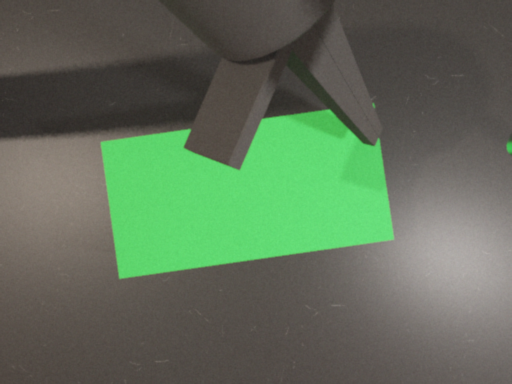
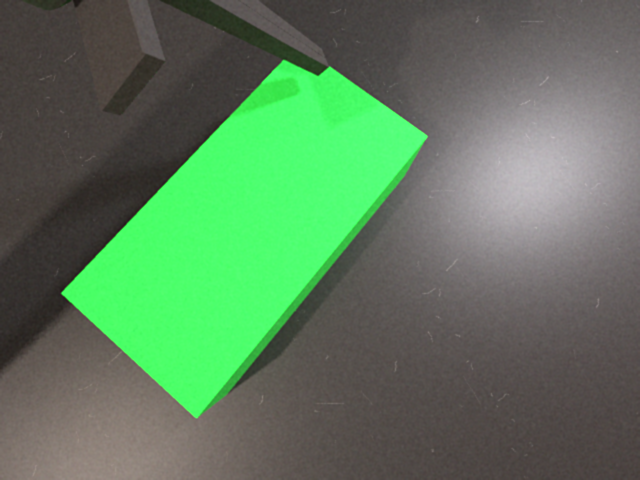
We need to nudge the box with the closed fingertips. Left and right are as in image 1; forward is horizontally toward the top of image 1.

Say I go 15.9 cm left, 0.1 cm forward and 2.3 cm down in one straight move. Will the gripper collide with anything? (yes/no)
yes
